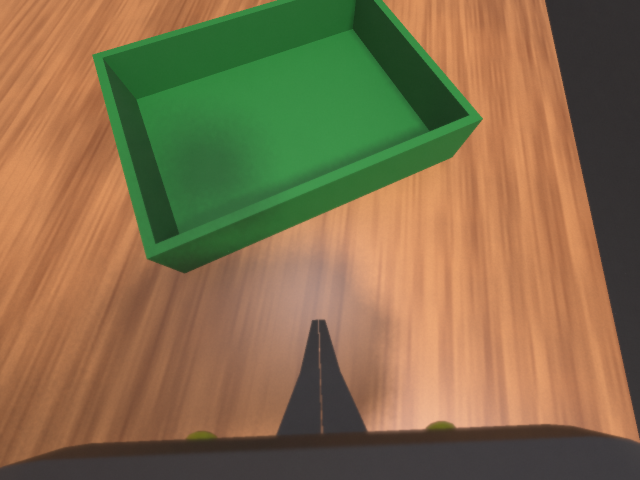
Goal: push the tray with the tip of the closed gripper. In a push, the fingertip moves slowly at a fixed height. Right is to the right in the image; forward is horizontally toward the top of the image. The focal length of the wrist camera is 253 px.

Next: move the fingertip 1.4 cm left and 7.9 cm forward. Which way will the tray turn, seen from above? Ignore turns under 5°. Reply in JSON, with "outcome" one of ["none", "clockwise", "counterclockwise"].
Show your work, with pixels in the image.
The push goes from (318, 323) to (289, 144).
In the image, it goes mostly up.
The center of mass is at (283, 116). Projected to the push's height, it's at (282, 109).
The push's line passes through the center of mass.
Pushing up, through the center of mass, slides it with almost no turn.
Answer: {"outcome": "none"}

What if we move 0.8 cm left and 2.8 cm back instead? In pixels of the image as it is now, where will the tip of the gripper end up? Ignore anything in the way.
(295, 410)

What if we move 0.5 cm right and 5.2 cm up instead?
(345, 321)

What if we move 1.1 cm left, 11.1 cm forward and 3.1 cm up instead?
(289, 23)
